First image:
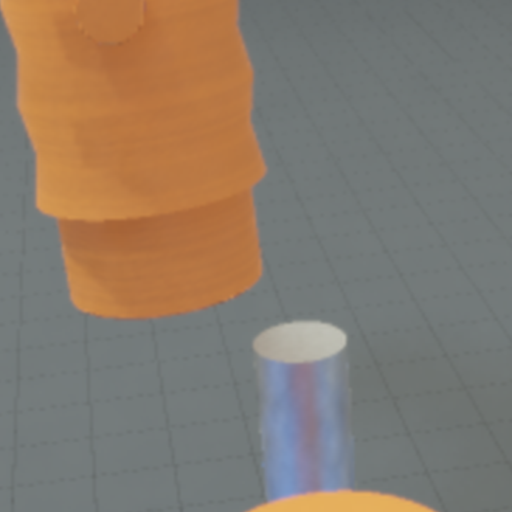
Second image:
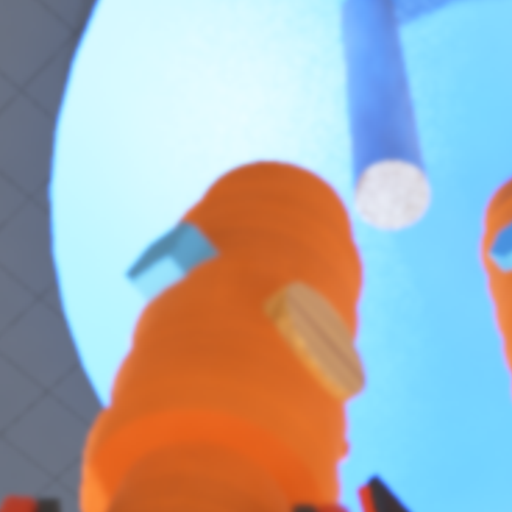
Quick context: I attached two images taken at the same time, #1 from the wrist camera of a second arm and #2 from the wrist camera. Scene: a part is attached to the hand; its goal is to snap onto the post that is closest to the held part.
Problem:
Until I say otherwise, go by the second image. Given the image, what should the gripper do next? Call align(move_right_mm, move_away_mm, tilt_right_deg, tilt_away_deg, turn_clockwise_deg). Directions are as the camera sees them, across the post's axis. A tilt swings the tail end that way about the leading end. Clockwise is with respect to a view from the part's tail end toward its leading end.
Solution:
align(13.7, -2.0, 5, 2, 0)
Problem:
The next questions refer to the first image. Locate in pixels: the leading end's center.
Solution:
[167, 284]
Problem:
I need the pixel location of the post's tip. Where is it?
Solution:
[300, 341]
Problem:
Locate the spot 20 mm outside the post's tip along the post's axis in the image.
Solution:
[285, 139]
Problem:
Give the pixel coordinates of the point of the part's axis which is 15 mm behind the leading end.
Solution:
[143, 135]
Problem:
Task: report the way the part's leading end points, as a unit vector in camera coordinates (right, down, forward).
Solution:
[0.13, 0.95, 0.29]
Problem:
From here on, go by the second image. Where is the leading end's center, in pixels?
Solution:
[272, 232]
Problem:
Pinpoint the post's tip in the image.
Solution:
[391, 195]
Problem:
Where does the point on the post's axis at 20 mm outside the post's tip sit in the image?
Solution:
[402, 281]
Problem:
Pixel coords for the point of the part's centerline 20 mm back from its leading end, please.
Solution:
[251, 318]
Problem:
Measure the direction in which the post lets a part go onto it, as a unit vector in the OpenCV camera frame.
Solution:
[0.09, -0.43, 0.90]
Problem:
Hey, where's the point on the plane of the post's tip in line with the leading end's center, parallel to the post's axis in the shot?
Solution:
[273, 216]
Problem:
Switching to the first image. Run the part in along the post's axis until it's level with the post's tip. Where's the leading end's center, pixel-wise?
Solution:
[171, 323]
